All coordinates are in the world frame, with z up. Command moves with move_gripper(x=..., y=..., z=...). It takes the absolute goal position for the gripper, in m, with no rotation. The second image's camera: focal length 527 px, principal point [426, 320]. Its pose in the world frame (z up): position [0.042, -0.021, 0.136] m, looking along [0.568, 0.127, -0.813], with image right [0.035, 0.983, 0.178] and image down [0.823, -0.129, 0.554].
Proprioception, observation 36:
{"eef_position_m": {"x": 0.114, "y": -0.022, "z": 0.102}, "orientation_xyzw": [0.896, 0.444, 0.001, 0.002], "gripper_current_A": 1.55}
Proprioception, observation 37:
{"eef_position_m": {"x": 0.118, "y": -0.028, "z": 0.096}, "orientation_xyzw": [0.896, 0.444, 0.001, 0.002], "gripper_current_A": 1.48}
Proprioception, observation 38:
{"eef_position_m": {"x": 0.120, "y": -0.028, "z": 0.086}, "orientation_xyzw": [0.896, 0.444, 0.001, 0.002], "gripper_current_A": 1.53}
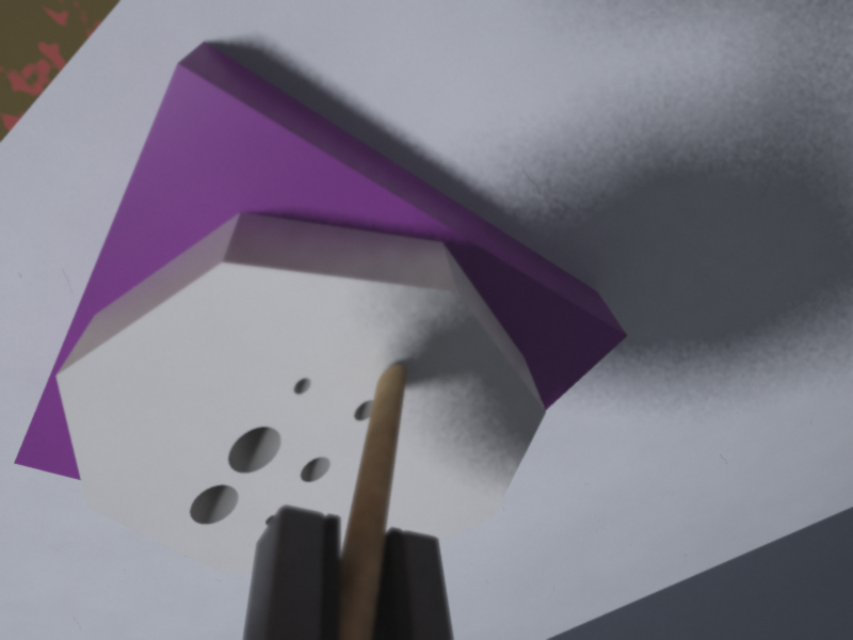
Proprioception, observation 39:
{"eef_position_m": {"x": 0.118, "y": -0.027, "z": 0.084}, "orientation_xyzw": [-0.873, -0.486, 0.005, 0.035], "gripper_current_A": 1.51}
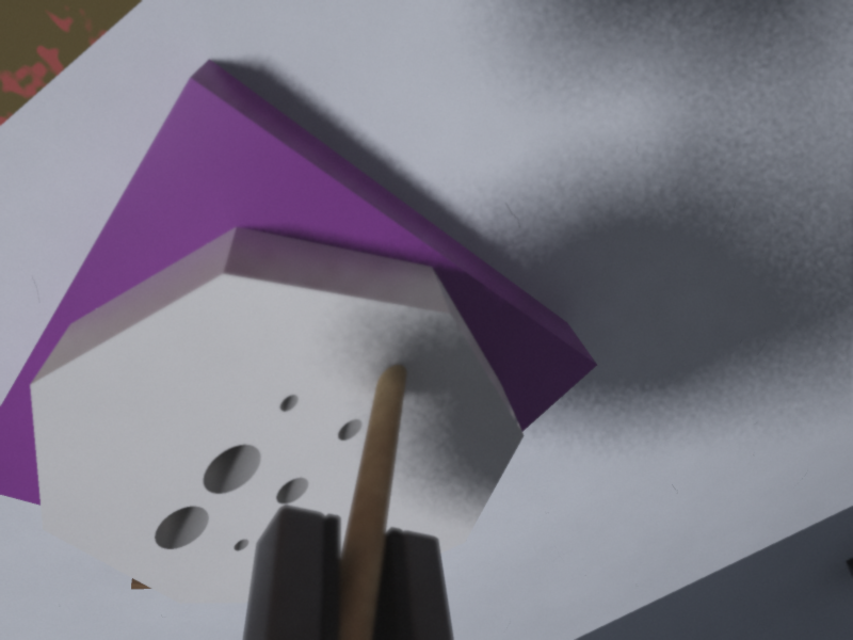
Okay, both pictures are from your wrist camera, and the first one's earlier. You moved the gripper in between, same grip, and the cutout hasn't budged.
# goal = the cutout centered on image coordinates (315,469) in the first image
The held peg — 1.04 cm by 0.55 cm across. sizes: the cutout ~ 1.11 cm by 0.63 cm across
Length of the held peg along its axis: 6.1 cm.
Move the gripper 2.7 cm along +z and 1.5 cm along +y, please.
move_gripper(x=0.118, y=-0.012, z=0.111)
